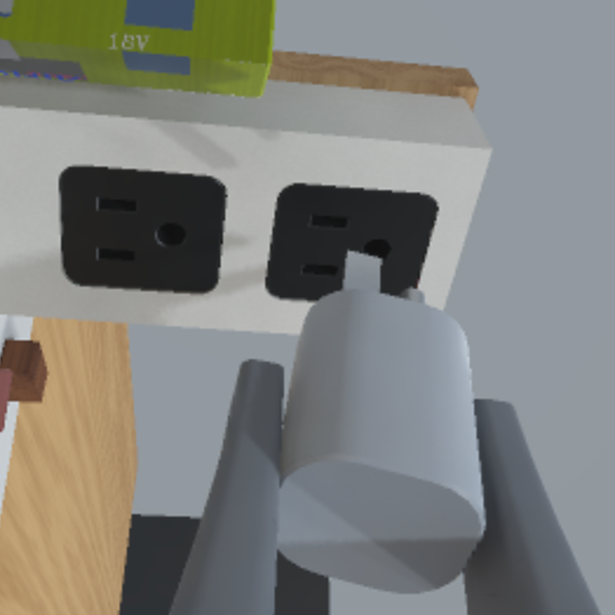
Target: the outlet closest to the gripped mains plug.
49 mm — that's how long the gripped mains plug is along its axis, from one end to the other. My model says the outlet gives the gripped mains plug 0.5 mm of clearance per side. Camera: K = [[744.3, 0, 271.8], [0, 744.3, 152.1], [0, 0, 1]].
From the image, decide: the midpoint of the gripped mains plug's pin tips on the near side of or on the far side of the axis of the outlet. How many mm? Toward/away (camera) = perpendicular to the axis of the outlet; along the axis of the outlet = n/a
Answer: near side, 2.0 mm
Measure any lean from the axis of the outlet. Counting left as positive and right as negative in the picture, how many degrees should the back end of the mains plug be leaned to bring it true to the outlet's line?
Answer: -10°
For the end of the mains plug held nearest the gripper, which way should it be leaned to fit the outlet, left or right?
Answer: right
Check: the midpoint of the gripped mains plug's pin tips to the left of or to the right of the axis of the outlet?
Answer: right
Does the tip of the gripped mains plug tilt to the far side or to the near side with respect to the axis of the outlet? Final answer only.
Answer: far side
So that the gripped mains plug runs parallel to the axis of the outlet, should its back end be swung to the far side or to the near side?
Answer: far side
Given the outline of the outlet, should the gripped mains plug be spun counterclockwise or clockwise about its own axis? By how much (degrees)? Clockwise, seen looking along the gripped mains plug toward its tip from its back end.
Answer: counterclockwise, 4°
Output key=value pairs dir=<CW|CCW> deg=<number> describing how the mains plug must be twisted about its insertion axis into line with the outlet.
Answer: dir=CCW deg=4
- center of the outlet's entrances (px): (349, 249)
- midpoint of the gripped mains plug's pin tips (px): (381, 288)
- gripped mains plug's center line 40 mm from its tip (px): (374, 469)
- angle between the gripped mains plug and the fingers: 8°
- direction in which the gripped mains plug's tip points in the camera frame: [0.15, -0.49, 0.86]
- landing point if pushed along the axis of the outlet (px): (370, 237)
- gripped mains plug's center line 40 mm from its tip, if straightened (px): (423, 476)
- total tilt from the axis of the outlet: 10°
